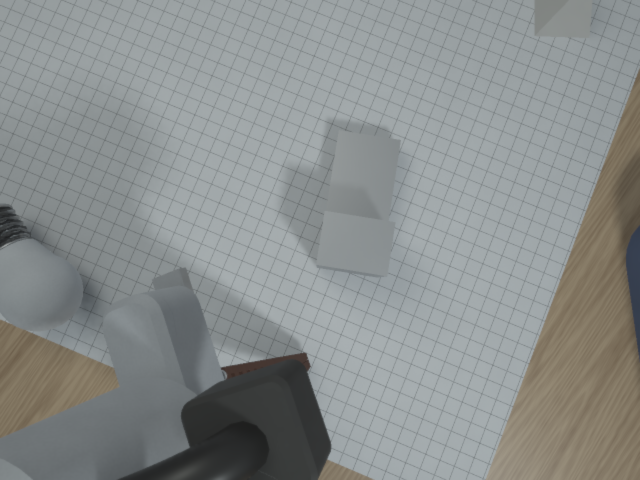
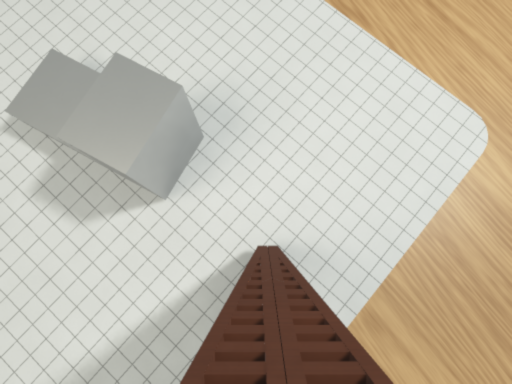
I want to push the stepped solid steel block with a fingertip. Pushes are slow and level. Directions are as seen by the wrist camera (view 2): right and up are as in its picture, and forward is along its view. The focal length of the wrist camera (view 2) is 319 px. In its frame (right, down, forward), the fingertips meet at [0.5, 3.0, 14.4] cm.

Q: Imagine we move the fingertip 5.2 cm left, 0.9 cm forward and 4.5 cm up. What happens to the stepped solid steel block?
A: It slides along with almost no turn.
